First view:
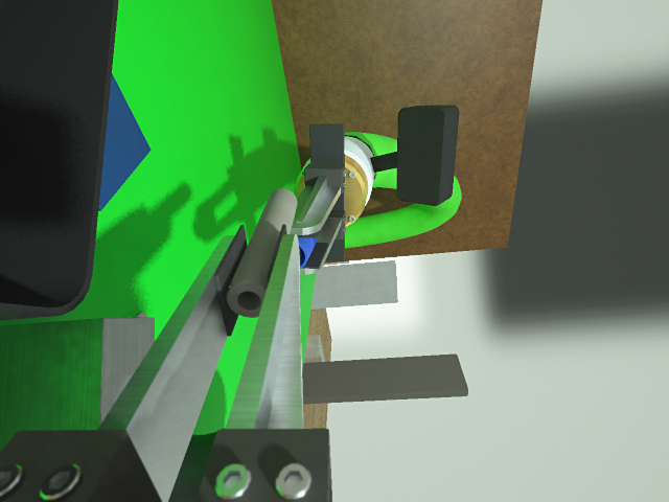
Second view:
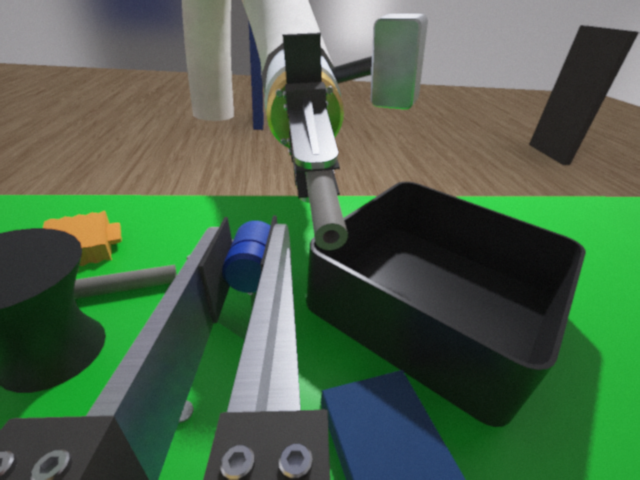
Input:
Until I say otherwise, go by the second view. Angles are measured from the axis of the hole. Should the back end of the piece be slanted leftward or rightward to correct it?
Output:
It should be slanted rightward.

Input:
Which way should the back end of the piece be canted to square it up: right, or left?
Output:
It should be canted right.

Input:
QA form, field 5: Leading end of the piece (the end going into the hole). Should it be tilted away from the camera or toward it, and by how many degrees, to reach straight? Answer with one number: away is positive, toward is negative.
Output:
-7°

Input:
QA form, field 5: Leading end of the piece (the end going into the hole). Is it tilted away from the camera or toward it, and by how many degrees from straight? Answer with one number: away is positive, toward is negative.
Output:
7°

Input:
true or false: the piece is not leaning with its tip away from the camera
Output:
false

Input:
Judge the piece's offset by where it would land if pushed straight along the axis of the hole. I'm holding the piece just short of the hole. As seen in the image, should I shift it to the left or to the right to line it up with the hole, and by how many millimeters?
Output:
To the left, 28.3 mm

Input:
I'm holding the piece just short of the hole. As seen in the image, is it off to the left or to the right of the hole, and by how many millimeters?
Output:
To the right, 28.3 mm
